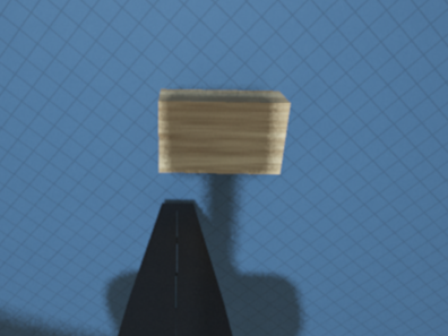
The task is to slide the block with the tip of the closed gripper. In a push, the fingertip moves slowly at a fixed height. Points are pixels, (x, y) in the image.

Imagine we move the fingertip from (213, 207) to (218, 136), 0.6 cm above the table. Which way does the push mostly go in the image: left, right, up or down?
up

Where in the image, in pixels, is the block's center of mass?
(219, 131)

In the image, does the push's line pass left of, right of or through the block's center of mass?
Through it

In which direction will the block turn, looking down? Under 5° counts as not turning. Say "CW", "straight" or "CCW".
straight
